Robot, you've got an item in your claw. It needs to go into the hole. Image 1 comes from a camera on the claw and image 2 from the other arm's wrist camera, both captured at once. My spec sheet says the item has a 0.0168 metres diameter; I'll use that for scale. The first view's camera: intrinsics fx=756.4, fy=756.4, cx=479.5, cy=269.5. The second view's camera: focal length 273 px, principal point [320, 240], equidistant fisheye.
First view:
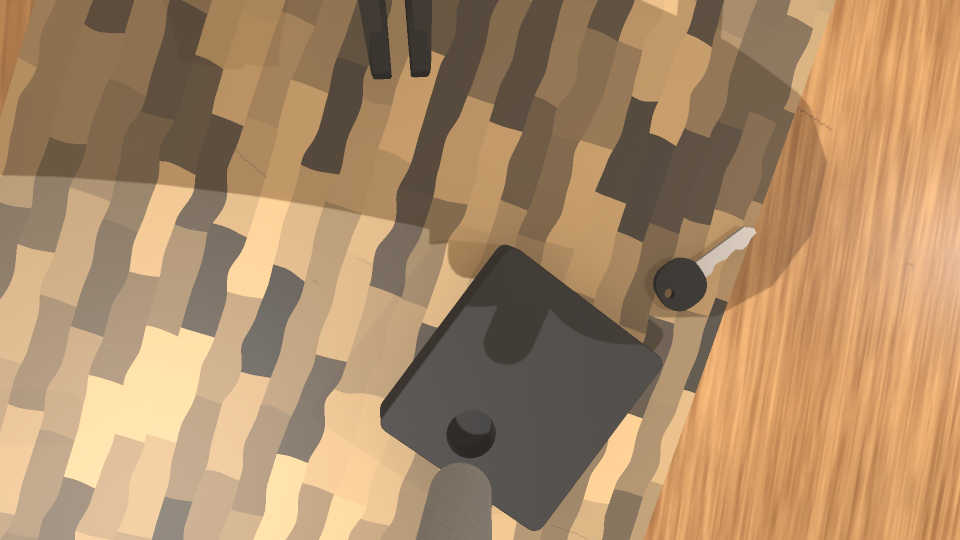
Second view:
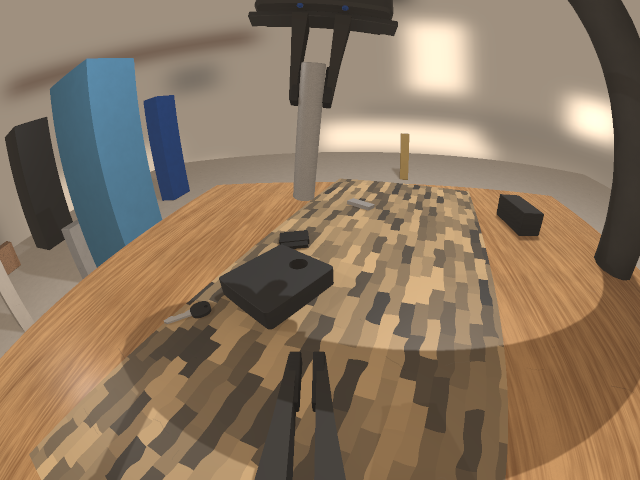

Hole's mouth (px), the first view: [471, 434]
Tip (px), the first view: [460, 493]
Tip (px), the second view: [303, 196]
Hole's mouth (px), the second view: [298, 263]
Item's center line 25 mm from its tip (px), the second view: [305, 166]
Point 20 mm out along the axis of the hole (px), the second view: [296, 245]
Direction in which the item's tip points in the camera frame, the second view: [-0.09, 0.83, 0.55]
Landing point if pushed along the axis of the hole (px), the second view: [310, 267]
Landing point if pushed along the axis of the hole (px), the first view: [439, 420]
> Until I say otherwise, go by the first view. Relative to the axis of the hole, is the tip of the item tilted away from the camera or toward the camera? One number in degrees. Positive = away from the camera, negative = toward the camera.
+8
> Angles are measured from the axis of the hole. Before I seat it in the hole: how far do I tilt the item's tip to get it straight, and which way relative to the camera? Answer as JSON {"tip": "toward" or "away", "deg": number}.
{"tip": "toward", "deg": 8}
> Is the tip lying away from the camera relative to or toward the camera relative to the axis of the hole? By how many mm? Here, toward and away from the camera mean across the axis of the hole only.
9 mm toward
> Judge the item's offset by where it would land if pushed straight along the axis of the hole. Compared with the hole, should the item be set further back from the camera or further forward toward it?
Further back
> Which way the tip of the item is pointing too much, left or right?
It points too much to the right.
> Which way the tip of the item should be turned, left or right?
It should be turned to the left.
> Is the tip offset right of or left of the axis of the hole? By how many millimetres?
9 mm left
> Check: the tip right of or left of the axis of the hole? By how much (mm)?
9 mm left
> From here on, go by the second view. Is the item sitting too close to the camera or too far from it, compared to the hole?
Too close
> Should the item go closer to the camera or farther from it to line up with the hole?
Farther
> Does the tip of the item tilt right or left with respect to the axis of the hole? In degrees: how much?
8° left
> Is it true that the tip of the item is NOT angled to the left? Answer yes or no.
no
